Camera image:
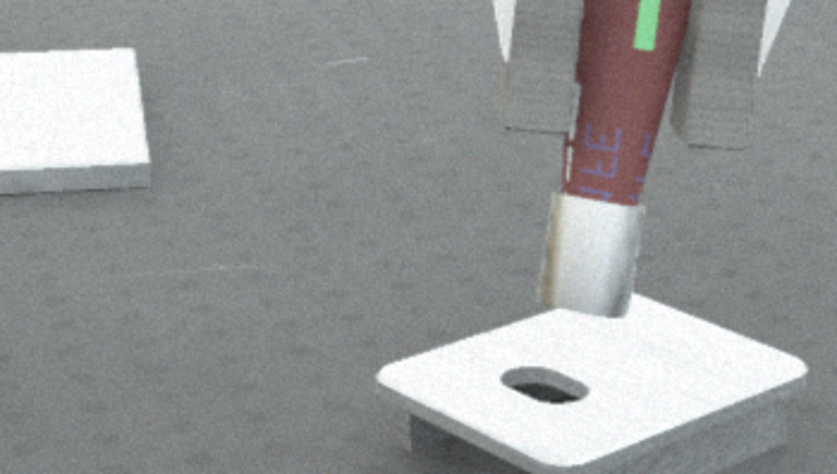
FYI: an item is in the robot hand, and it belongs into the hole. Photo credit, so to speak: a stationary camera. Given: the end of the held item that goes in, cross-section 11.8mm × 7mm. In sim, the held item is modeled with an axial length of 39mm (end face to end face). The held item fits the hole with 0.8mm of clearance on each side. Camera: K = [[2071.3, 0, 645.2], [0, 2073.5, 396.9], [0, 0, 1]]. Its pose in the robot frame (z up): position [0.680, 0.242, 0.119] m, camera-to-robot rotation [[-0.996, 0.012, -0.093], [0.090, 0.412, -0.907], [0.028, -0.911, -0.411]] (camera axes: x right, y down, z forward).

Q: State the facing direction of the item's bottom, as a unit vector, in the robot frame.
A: [0.16, 0.24, -0.96]
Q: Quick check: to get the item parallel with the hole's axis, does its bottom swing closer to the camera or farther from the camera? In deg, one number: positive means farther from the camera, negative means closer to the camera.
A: 15
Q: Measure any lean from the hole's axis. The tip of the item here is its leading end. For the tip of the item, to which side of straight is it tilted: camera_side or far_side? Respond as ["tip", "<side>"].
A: ["tip", "camera_side"]
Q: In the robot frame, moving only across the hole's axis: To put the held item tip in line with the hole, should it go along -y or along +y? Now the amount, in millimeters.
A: 5.4 mm -y
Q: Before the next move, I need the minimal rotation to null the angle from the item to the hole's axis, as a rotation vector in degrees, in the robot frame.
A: [-14, 9, 0]
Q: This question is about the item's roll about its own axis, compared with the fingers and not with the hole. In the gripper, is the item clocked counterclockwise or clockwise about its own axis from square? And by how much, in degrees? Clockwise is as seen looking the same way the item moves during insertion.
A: 24° clockwise
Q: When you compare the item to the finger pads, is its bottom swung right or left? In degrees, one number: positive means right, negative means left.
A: -4
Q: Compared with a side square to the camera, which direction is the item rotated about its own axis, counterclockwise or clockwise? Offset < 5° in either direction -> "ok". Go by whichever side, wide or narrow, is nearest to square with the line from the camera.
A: Clockwise
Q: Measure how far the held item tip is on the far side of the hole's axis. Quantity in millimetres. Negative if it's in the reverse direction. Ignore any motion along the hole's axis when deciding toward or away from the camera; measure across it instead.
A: -5.1
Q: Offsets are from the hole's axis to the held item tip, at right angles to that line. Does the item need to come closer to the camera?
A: No.
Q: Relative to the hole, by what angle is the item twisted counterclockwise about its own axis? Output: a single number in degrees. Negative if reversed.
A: 29
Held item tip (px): [581, 309]
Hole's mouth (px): [544, 384]
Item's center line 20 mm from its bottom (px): [607, 149]
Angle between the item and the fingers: 10°
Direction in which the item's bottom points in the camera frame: [-0.16, 0.97, 0.16]
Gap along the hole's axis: 12.5 mm
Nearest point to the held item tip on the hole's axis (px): [545, 294]
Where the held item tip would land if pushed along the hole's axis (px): [580, 401]
